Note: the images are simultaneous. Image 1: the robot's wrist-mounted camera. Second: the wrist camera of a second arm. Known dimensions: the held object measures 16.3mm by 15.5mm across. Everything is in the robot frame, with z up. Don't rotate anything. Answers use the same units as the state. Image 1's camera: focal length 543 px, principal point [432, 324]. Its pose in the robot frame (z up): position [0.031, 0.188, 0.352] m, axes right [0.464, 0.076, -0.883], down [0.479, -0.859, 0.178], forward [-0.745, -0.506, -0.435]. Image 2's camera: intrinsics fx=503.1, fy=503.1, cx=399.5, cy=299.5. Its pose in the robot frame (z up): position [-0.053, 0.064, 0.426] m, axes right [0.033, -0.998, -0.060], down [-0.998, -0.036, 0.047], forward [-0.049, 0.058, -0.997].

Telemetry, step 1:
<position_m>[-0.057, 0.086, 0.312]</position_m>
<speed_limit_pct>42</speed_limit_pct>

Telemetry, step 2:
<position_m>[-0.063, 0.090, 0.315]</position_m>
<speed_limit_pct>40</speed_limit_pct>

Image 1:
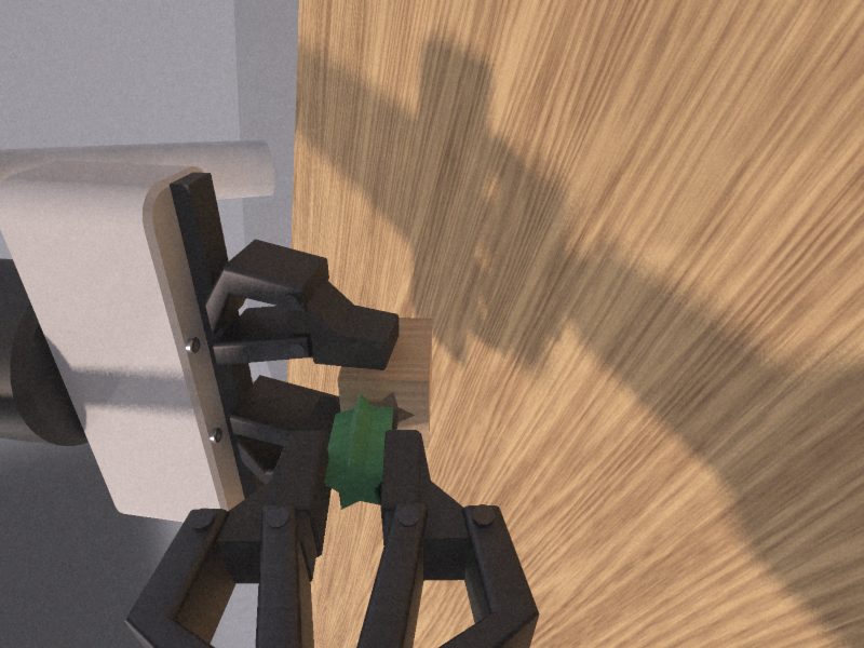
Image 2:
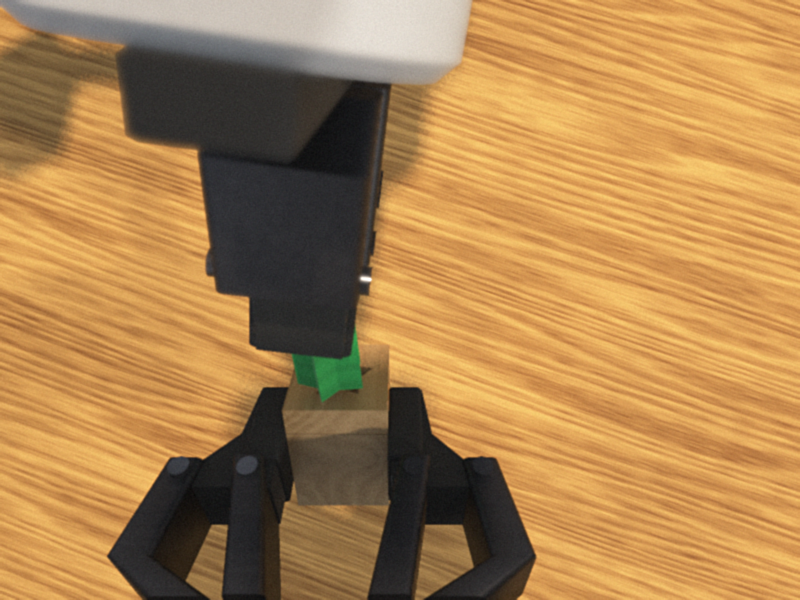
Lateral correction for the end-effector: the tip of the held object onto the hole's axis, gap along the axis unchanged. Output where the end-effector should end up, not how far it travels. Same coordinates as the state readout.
[-0.061, 0.089, 0.311]
